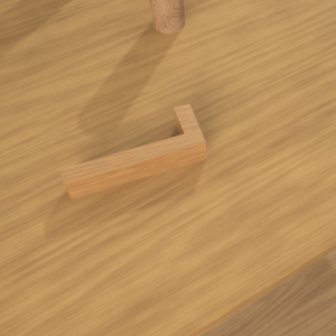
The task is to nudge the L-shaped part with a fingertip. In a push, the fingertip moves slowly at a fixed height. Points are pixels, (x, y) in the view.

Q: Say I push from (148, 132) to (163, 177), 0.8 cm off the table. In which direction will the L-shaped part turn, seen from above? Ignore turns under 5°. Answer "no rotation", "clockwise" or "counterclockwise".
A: clockwise
